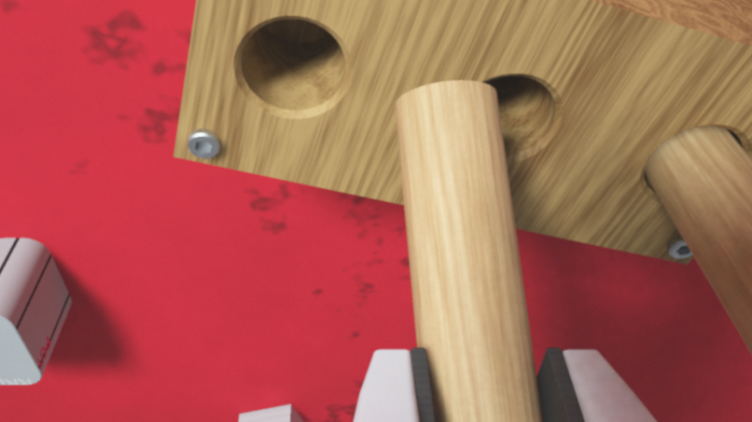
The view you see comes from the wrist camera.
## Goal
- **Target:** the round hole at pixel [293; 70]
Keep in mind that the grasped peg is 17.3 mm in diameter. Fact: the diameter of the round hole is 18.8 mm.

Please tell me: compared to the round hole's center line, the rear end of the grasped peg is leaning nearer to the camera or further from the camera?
further
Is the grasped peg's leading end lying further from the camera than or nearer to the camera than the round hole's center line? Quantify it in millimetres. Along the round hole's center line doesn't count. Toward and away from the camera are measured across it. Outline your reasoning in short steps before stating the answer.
Leading end at [445, 101], round hole at [293, 70]
Gap along the axis ≈ 7.1 mm
Pushed straight in, it lands at [440, 79]
Its miss has a component of 21.0 px further from the camera
Scale that way ≈ 4.82 px/mm
Offset = 21.0 / 4.82 = 4.4 mm
=> further, 4.4 mm
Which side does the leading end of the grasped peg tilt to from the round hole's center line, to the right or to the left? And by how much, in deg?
0°
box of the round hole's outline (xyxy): [240, 22, 345, 113]
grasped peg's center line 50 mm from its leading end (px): [481, 411]
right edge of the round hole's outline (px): [345, 66]
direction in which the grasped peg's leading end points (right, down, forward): [-0.06, -0.96, 0.27]
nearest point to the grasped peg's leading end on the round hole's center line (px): [291, 91]
